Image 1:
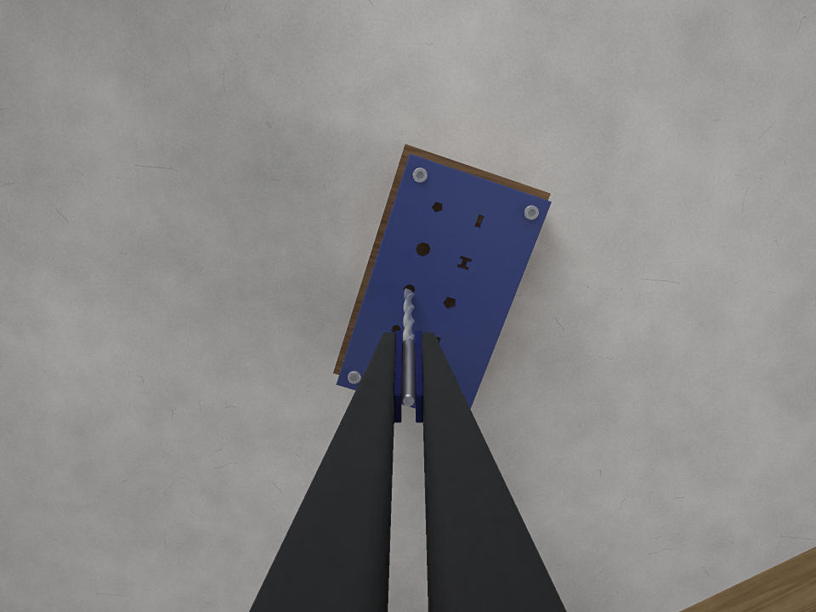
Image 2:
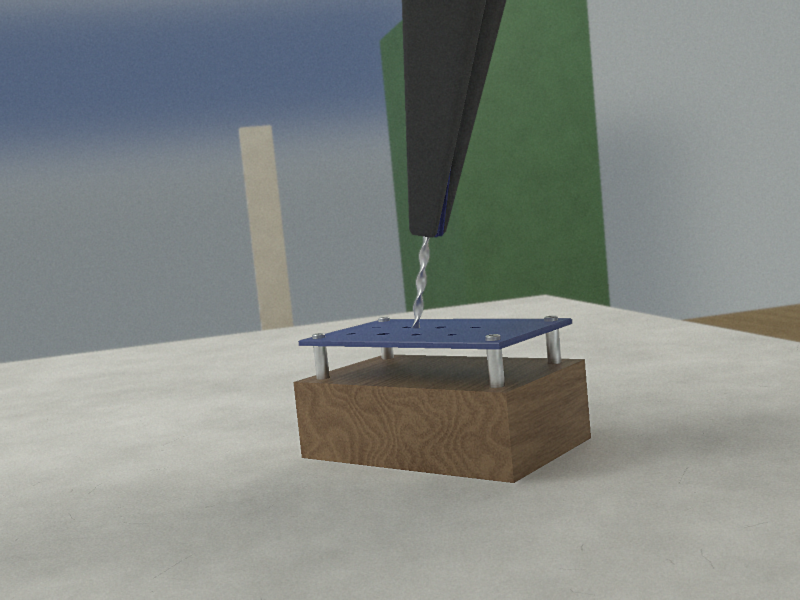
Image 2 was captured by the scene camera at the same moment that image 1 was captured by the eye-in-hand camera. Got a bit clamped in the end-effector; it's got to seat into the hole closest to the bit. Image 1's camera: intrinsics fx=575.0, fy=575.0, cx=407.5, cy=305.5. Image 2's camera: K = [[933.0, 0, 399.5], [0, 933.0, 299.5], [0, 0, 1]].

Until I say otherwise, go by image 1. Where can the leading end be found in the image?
(409, 292)

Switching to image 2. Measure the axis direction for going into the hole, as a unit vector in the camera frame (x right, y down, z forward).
[0.10, 0.99, 0.10]

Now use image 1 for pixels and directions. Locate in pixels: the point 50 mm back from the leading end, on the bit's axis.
(408, 375)

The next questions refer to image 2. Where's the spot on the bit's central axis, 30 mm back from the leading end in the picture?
(425, 244)

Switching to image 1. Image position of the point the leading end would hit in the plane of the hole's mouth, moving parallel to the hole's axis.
(409, 290)

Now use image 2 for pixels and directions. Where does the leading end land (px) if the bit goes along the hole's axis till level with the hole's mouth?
(416, 334)

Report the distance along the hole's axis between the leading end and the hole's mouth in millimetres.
2.4 mm

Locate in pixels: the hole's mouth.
(416, 334)

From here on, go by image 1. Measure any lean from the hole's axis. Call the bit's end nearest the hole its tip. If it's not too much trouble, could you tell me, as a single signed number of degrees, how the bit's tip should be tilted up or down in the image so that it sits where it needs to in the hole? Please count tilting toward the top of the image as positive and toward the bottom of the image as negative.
-13°

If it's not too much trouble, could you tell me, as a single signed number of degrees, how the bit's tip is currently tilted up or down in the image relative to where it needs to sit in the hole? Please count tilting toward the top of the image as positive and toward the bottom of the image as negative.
+13°

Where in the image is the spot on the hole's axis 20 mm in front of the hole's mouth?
(409, 305)

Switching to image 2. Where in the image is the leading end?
(416, 327)

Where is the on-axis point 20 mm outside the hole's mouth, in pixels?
(411, 278)

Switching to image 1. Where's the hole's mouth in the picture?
(409, 290)

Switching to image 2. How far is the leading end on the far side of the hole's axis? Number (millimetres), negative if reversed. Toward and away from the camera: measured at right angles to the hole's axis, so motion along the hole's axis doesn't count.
-0.1
